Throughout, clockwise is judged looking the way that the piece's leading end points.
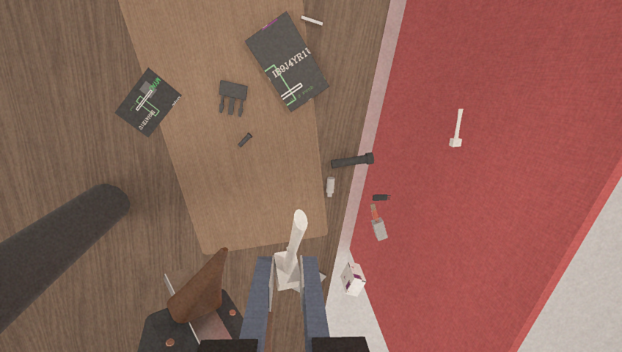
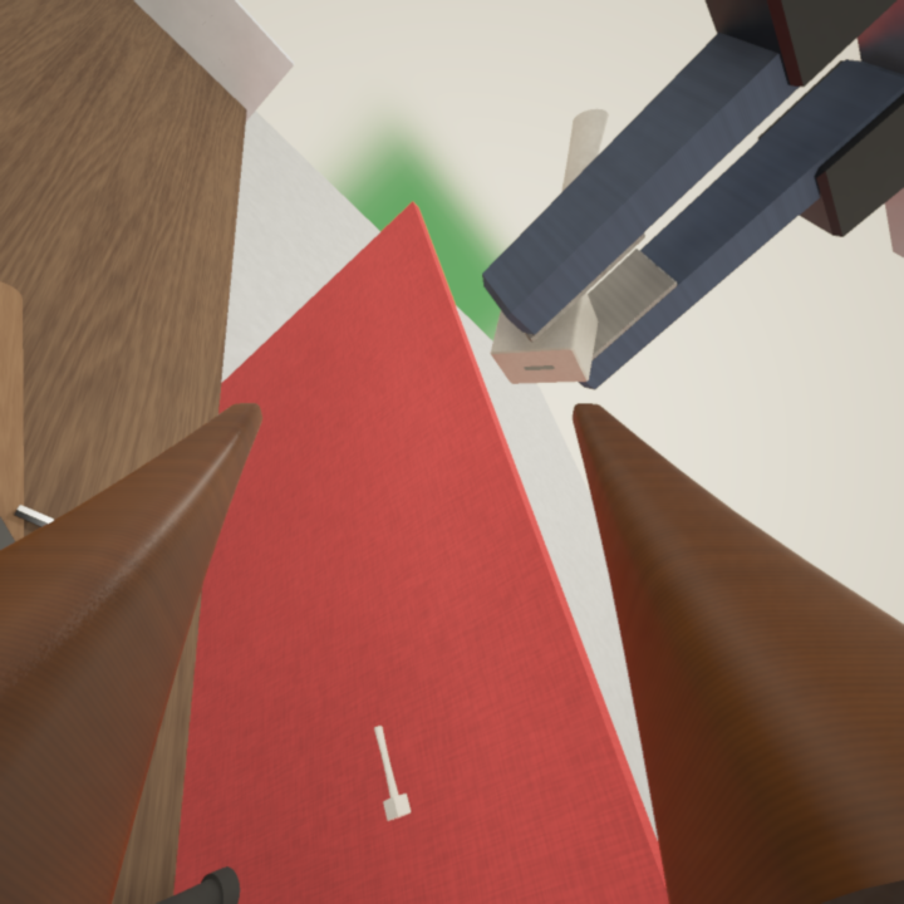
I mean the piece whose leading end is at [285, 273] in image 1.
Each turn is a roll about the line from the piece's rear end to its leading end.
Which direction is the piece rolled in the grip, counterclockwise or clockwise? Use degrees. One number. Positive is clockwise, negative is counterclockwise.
-12
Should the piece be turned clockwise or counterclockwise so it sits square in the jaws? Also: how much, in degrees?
12° clockwise
